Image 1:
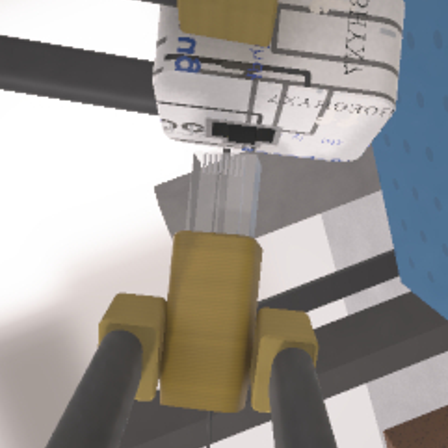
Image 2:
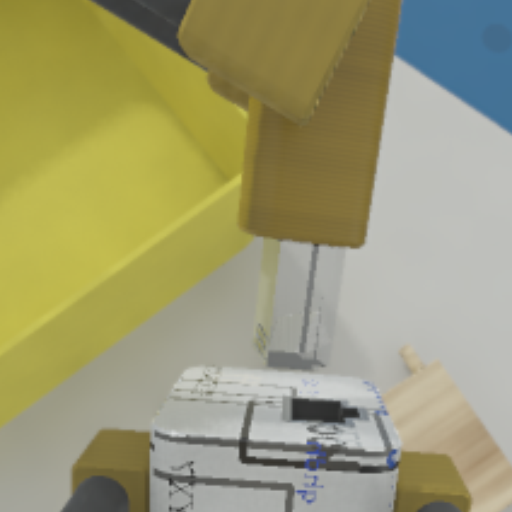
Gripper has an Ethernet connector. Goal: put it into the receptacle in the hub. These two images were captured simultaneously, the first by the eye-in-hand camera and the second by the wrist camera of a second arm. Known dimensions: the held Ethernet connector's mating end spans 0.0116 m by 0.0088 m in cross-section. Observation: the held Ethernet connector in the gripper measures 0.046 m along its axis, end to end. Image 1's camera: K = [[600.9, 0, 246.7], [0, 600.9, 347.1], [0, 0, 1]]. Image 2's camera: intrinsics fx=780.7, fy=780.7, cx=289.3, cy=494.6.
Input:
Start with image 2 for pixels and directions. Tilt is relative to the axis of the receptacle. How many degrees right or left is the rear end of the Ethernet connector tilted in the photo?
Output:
3° right.
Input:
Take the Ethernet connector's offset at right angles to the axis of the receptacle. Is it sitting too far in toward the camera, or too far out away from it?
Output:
Too far in toward the camera
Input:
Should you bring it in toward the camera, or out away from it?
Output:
Out away from it
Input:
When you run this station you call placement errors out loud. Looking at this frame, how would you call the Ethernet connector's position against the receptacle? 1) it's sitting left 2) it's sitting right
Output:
1
